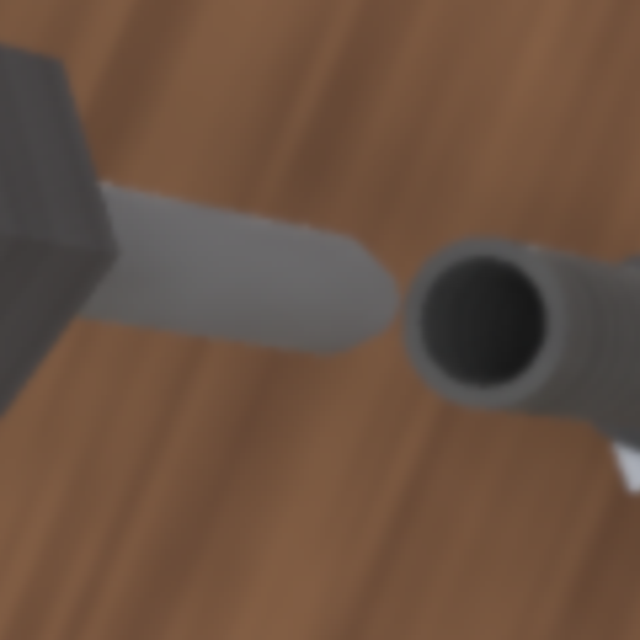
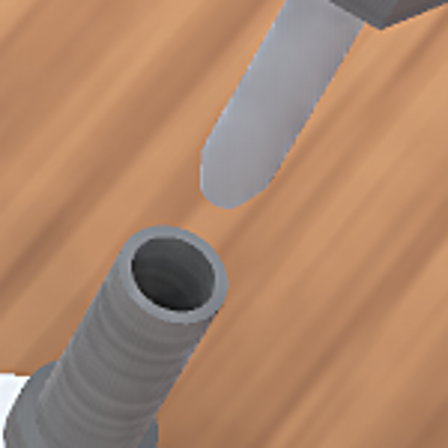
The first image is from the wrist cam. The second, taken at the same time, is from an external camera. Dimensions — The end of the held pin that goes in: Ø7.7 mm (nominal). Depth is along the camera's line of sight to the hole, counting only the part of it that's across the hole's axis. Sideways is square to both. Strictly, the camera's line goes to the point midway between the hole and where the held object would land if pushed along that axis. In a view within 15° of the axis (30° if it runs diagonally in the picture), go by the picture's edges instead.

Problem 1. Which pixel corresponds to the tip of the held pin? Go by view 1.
[362, 300]
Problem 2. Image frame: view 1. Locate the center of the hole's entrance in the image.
[482, 321]
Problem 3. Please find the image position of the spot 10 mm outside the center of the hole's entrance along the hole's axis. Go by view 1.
[411, 309]
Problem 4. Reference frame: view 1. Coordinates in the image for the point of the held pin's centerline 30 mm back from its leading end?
[96, 251]
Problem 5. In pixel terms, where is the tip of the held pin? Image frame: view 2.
[223, 187]
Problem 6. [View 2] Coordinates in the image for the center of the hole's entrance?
[173, 274]
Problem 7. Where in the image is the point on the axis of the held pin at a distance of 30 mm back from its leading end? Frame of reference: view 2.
[320, 19]
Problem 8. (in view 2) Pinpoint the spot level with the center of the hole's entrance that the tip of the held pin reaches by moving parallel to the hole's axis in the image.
[173, 274]
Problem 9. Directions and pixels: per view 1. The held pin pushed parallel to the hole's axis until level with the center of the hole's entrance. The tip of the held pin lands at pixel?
[482, 321]
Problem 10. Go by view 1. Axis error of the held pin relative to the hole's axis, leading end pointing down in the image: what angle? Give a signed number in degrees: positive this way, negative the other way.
0
